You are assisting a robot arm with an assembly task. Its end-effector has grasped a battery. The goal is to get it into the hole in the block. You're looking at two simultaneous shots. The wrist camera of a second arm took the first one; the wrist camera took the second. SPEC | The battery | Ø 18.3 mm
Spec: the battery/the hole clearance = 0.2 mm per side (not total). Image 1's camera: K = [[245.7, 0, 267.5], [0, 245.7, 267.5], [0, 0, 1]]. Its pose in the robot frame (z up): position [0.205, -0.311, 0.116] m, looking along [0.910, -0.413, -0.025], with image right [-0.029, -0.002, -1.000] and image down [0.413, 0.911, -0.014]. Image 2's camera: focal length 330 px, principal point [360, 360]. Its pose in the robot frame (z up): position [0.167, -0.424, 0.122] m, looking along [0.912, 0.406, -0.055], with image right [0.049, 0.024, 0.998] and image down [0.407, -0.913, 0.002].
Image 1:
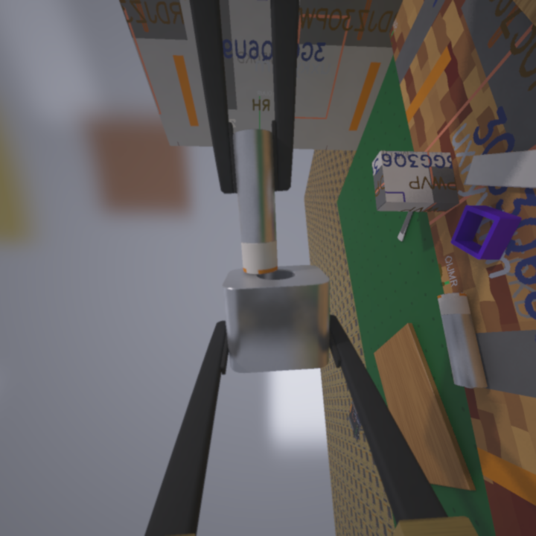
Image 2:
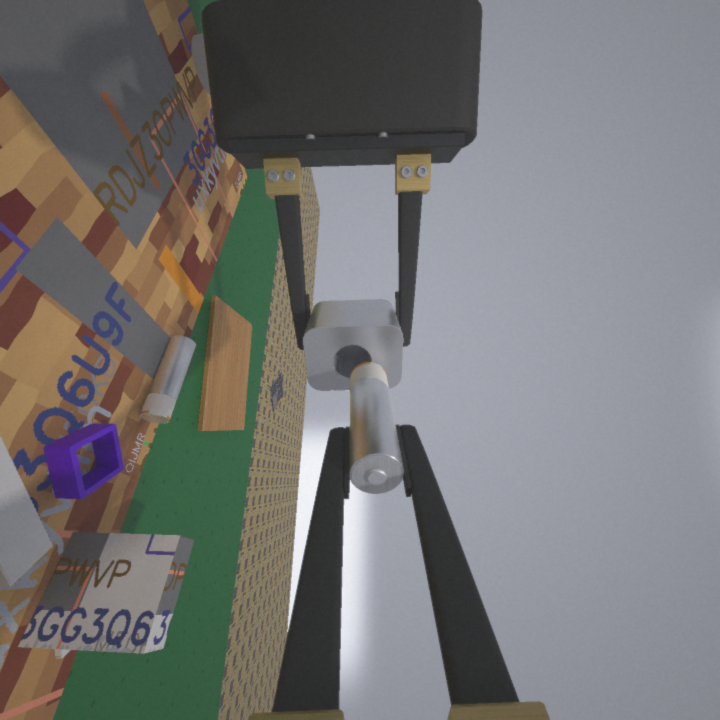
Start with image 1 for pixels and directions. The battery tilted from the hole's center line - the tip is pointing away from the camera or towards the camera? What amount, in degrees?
Away, 0.7 degrees

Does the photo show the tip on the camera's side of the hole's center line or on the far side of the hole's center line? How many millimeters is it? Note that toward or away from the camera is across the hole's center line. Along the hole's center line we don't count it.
Far side, 8.5 mm
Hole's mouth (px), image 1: [276, 274]
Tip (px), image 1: [260, 269]
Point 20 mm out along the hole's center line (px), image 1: [274, 233]
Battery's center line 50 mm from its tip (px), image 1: [254, 168]
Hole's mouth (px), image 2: [352, 362]
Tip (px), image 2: [368, 377]
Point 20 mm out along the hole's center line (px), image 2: [352, 383]
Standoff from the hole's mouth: 0.5 mm
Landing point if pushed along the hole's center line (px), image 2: [368, 377]
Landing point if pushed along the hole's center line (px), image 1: [260, 270]
